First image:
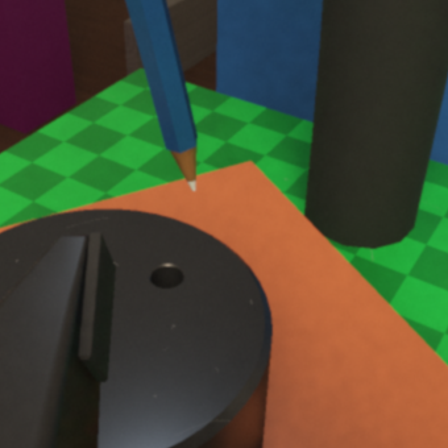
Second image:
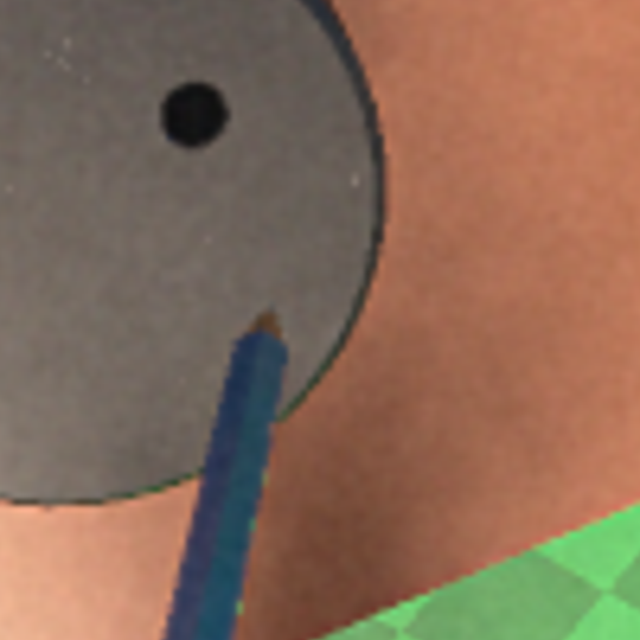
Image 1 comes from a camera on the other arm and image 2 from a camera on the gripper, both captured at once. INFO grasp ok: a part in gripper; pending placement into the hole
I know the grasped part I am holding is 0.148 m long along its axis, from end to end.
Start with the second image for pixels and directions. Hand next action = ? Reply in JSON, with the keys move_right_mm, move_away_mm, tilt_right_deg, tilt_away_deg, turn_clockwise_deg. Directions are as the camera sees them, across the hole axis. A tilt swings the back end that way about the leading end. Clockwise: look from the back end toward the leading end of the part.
{"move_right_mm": -4.2, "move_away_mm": -13.6, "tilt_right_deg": 11, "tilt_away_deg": -3, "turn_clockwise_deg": 0}
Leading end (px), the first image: (193, 190)
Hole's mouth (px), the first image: (167, 276)
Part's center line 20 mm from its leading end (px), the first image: (174, 112)
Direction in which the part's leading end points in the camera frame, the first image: [0.15, 0.73, 0.66]
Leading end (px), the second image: (271, 305)
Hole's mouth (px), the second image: (194, 115)
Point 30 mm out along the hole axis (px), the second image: (208, 189)
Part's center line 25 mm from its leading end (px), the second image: (248, 409)
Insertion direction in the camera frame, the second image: [0.02, -0.50, 0.86]
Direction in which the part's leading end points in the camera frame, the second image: [0.20, -0.57, 0.79]
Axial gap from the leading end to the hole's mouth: 3.57 cm
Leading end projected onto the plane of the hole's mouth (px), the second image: (247, 206)
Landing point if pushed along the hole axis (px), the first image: (194, 311)
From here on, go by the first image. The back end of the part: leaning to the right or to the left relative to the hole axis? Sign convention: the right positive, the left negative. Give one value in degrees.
-11
